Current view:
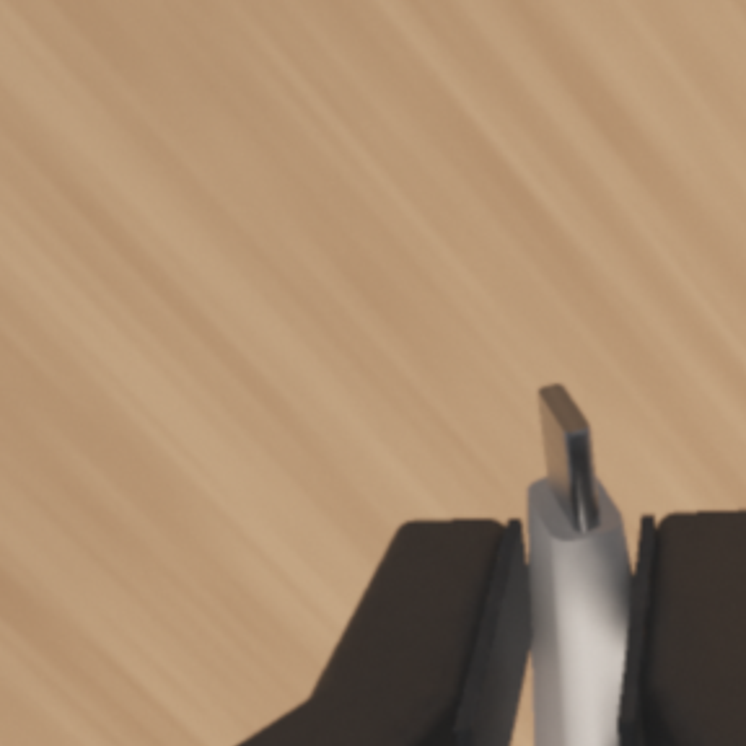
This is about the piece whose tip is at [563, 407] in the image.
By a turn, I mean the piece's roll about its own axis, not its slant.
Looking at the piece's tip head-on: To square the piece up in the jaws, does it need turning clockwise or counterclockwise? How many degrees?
Clockwise, 24°

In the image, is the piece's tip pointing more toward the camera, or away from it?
Toward

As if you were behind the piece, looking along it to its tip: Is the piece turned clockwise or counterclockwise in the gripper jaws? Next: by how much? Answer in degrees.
Clockwise, 24°

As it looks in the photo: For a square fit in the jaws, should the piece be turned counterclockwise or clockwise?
Clockwise

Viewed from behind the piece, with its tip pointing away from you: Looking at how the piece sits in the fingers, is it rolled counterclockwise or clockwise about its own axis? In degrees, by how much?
Clockwise, 24°
